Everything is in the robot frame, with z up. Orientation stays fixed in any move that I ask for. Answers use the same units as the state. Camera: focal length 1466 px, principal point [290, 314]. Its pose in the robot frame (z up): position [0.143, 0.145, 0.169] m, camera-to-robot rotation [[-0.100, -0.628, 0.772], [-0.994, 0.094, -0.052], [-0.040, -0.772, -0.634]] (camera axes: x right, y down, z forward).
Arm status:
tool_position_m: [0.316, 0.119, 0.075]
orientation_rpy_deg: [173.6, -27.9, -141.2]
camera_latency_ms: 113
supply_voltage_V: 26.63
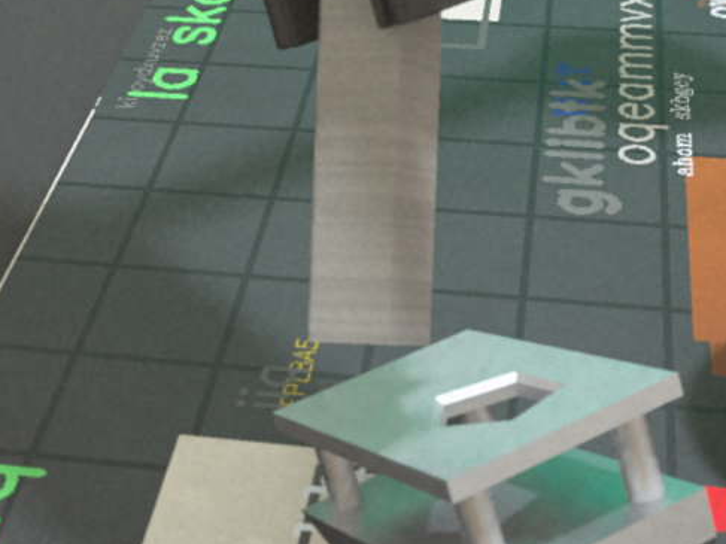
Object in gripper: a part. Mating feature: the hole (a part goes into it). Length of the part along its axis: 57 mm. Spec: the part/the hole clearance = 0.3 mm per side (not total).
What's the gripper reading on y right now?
0.119
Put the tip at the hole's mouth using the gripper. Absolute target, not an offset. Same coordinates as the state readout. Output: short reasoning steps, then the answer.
Now at [0.316, 0.119, 0.075]
Move by [0.000, -0.018, -0.012]
x: 0.316 + 0.000 = 0.316
y: 0.119 - 0.018 = 0.101
z: 0.075 - 0.012 = 0.063
Answer: [0.316, 0.101, 0.063]
